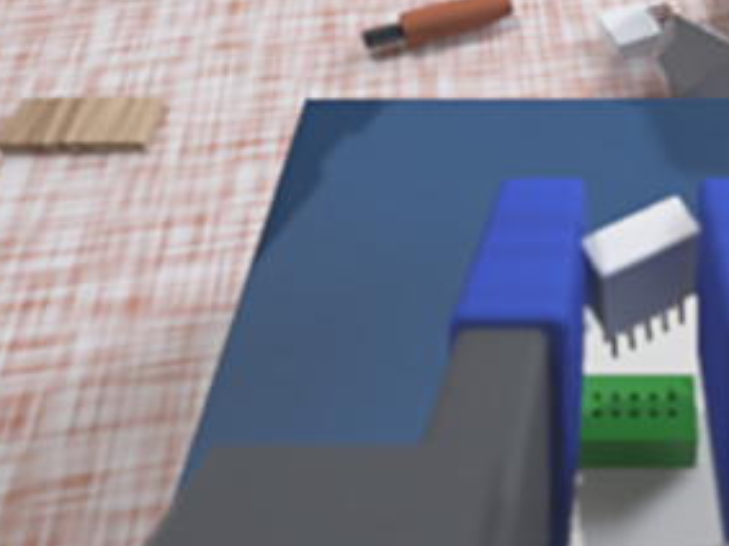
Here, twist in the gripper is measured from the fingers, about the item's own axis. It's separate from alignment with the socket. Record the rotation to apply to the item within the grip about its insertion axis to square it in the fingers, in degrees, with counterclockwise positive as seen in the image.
-29°
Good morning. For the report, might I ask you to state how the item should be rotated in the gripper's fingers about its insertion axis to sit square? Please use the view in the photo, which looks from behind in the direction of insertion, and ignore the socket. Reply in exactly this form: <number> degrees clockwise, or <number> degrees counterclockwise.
29 degrees clockwise
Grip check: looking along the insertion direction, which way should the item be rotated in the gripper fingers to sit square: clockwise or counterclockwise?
Clockwise
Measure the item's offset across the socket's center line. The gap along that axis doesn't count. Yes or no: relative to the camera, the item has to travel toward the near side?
Yes
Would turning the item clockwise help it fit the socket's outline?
Yes.
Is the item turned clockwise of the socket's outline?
No.
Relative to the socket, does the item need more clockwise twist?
Yes.
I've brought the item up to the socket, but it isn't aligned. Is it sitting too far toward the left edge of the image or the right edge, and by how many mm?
The right edge, 1.2 mm
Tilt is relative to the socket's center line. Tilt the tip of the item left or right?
Left
